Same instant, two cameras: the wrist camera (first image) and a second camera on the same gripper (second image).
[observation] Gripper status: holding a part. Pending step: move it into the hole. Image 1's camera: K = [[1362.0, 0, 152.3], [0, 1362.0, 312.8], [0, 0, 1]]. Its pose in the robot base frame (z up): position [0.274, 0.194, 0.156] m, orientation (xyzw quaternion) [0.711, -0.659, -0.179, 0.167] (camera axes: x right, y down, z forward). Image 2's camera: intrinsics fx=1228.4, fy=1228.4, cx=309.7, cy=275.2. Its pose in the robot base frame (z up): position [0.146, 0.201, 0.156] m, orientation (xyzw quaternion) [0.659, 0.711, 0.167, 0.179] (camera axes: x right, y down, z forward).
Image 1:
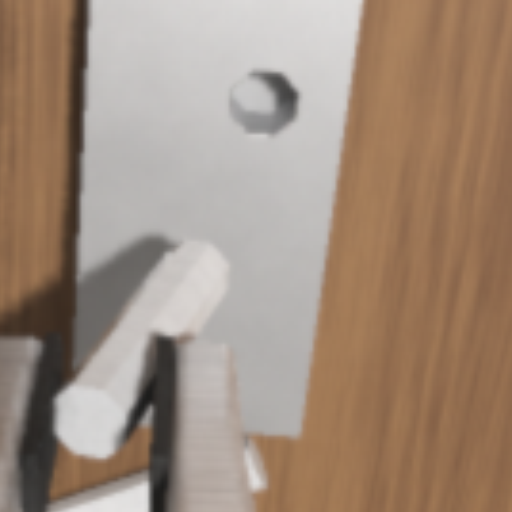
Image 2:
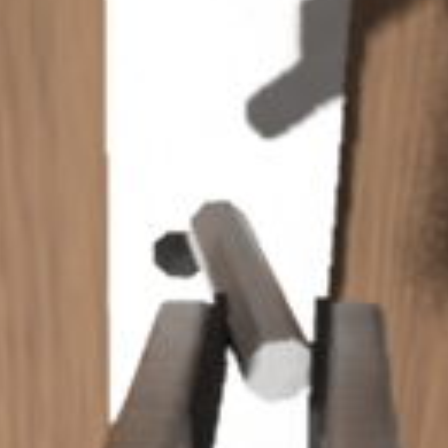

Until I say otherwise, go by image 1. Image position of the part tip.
(196, 271)
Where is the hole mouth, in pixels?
(264, 104)
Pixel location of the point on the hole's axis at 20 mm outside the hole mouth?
(271, 172)
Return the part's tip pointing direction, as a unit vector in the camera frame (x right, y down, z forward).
[0.32, -0.43, 0.84]
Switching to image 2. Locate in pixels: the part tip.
(217, 225)
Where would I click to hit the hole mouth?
(179, 254)
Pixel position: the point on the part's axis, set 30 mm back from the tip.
(276, 362)
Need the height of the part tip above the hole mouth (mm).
16.8 mm
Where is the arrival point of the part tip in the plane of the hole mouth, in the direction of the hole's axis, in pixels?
(230, 168)
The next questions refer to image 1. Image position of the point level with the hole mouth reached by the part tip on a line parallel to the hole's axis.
(197, 206)
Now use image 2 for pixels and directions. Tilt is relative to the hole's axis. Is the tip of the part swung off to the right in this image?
No.
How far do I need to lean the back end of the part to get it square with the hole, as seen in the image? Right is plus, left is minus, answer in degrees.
-16°
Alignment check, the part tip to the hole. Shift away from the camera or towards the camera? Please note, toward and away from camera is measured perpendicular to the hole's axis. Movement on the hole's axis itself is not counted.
Away
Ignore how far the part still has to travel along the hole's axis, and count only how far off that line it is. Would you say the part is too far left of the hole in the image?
No
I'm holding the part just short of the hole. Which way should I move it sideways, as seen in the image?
Left.
